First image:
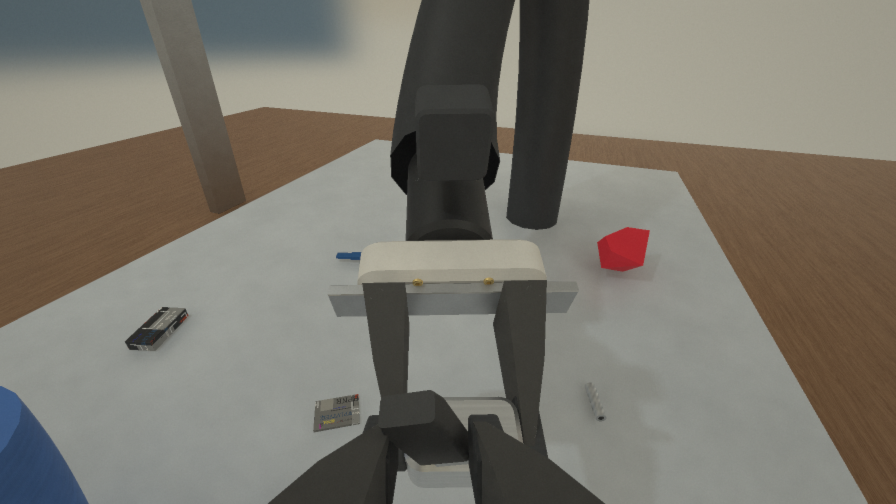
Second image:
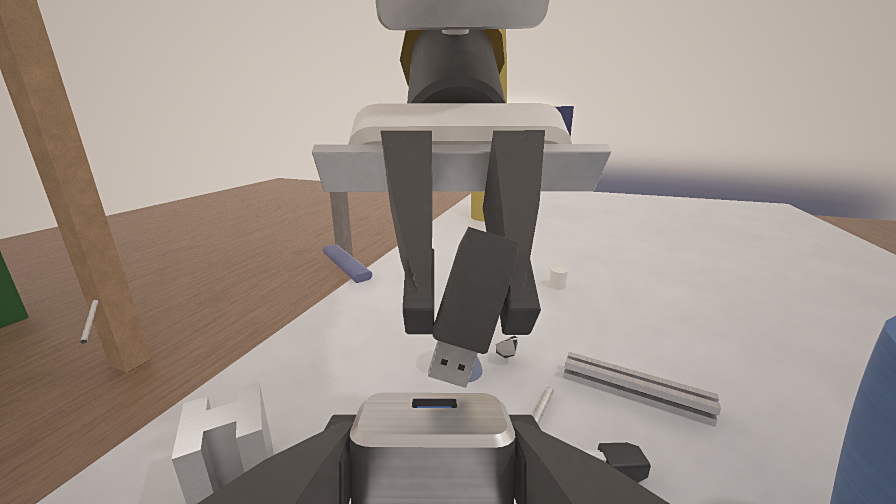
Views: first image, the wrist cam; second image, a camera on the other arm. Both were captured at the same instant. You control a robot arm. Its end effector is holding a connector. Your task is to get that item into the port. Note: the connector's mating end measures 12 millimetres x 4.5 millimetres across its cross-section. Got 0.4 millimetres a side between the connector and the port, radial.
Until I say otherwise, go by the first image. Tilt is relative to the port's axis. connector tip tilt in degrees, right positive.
17

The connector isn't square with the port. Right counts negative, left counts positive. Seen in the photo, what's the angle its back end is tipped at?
17°

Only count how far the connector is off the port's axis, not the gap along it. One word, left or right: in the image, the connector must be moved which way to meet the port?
right

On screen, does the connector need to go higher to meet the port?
Yes

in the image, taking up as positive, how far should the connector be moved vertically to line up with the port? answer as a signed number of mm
+6 mm

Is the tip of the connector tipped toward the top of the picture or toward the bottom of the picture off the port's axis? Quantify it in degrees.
0 degrees
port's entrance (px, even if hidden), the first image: [462, 443]
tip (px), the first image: [453, 457]
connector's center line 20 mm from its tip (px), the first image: [436, 439]
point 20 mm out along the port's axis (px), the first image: [466, 423]
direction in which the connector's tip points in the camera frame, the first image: [0.30, 0.67, 0.68]
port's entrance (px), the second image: [434, 403]
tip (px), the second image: [446, 379]
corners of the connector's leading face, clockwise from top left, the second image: [427, 370], [465, 381], [466, 388], [427, 376]
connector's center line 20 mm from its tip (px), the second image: [466, 317]
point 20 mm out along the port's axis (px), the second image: [434, 335]
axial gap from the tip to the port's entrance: 4 mm
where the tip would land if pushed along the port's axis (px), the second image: [446, 393]
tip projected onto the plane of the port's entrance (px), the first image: [453, 461]
